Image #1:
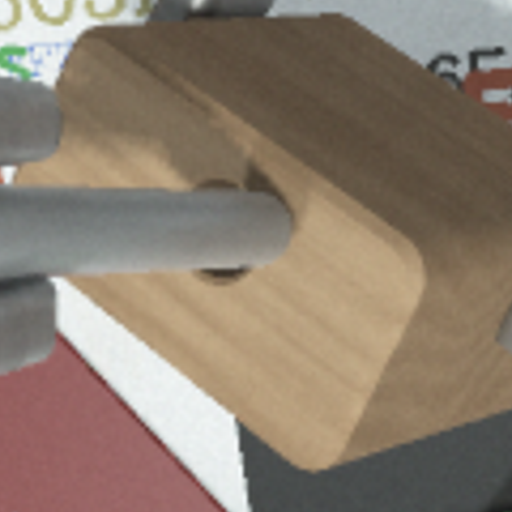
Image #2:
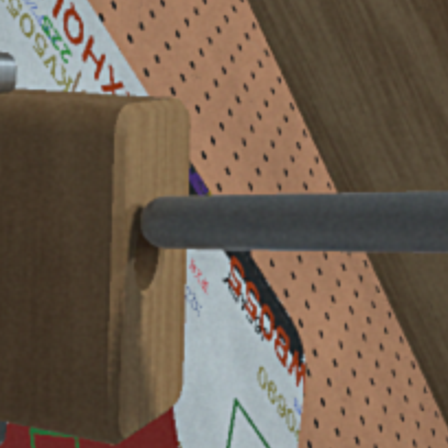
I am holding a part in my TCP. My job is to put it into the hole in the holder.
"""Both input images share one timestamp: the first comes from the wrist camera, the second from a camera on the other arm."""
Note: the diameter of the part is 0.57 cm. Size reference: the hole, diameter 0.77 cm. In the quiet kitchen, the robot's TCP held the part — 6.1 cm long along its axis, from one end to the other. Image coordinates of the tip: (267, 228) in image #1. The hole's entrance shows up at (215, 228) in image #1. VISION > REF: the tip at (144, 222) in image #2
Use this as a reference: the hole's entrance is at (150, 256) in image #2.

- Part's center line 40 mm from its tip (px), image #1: (46, 231)
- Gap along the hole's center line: 0.4 mm
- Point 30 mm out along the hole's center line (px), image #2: (434, 292)

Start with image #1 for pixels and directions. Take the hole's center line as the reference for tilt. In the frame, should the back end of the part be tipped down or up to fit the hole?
down
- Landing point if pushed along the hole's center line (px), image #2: (141, 222)
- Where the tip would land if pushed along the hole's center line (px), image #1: (270, 228)

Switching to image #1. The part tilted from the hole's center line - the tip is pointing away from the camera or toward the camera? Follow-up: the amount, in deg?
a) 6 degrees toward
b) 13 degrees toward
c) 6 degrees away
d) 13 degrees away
d

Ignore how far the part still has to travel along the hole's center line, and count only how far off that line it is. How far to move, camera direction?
5.0 mm away from the camera.
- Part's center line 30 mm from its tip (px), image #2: (415, 222)
